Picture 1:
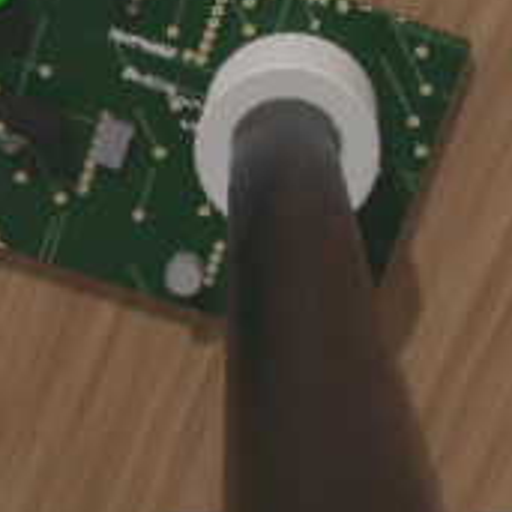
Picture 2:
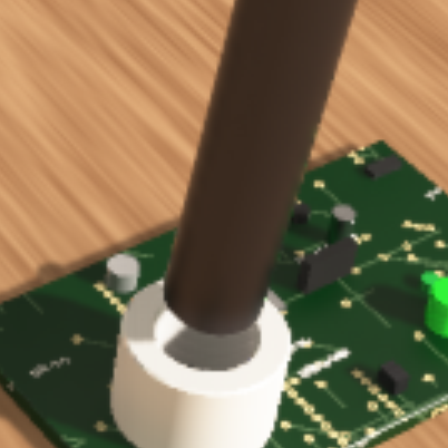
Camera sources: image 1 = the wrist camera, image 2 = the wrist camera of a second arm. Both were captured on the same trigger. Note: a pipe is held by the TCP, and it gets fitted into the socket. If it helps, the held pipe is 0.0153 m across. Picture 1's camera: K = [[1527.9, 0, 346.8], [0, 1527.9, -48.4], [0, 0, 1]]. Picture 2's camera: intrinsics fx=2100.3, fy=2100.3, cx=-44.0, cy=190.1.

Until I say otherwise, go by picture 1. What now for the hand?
Swing the pipe's rear end 3 degrees to the left and 6 degrees further from the camera, pivoting on its leading end. Then push it straight in.

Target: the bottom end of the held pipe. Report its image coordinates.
(285, 173)

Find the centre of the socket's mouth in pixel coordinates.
(287, 154)

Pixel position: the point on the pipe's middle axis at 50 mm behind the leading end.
(300, 299)

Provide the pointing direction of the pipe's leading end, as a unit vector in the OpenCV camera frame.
[-0.07, -0.12, 0.99]

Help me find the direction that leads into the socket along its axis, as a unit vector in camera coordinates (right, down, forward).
[0.00, -0.21, 0.98]

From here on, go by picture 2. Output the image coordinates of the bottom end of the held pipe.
(213, 295)

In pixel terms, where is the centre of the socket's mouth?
(206, 331)

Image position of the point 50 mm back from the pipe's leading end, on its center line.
(279, 57)

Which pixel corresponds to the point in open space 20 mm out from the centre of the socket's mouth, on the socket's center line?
(224, 235)

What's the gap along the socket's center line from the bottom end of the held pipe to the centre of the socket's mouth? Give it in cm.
0.79 cm

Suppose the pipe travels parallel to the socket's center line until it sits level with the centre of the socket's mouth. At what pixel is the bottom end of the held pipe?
(206, 332)

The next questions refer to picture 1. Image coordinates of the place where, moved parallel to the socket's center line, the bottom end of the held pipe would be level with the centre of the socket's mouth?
(287, 153)
